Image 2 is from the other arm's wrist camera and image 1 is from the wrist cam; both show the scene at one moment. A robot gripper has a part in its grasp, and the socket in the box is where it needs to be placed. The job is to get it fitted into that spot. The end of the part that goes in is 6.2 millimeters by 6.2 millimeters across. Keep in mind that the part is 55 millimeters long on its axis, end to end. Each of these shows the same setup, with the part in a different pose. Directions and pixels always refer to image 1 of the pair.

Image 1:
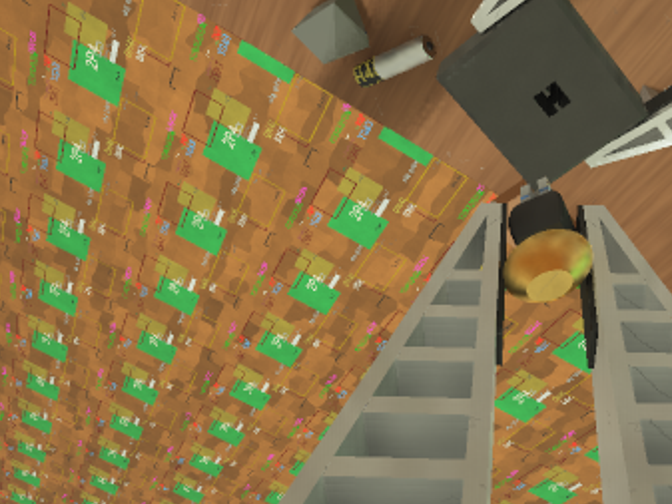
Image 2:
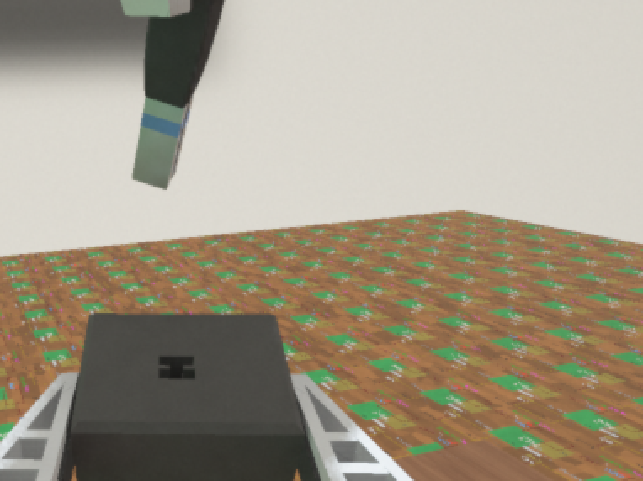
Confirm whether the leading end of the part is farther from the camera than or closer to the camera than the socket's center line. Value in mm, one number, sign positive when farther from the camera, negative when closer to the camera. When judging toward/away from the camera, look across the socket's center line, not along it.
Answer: +8.8
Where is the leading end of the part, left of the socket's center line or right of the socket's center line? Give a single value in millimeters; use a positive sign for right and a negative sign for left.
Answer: -5.0
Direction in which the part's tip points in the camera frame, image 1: [0.01, -0.26, 0.96]

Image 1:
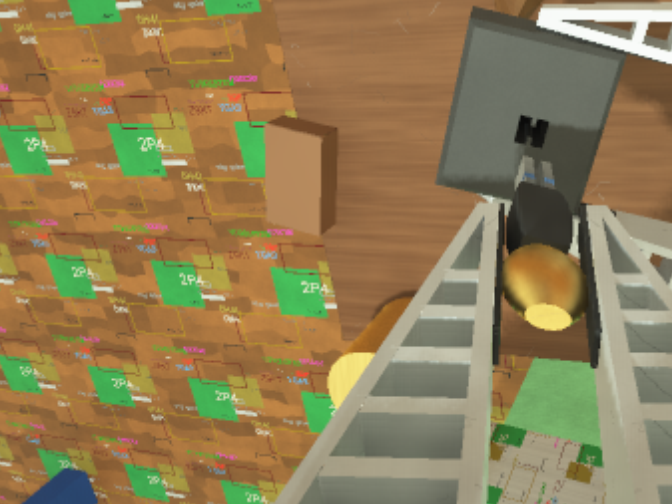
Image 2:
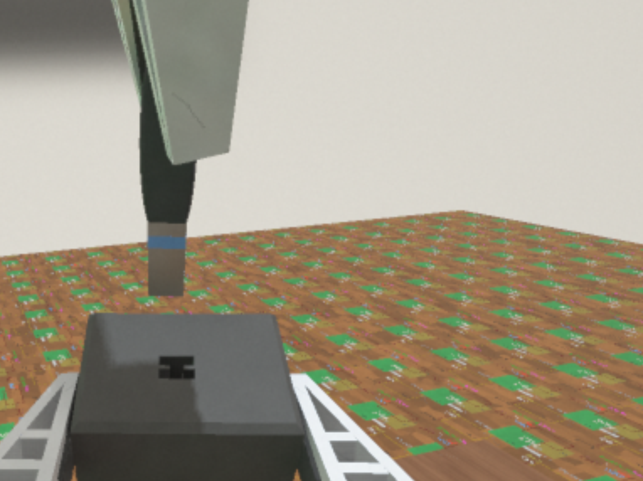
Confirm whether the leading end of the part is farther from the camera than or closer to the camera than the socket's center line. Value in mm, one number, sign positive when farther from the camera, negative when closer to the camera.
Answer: +2.3
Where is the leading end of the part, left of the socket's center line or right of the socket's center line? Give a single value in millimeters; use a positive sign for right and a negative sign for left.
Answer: -0.3
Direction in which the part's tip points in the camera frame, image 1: [-0.01, -0.44, 0.90]

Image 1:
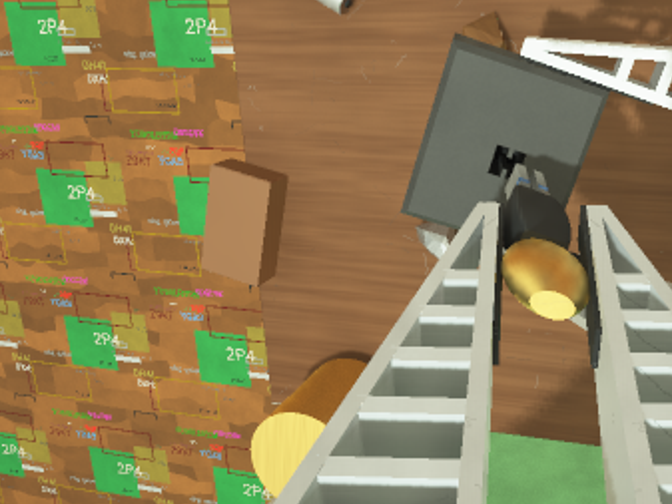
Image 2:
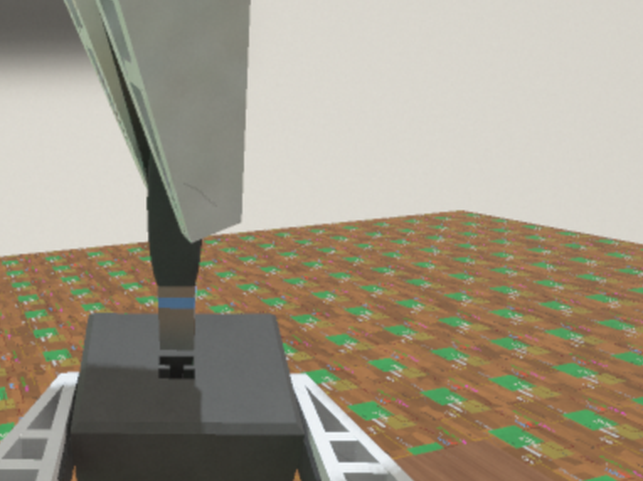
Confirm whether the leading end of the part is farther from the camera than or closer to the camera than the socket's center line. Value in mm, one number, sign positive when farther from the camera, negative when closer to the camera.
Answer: +1.8
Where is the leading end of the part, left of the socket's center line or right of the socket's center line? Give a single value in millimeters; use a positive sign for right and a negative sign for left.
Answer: +3.0
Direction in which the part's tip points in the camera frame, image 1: [-0.05, -0.37, 0.93]
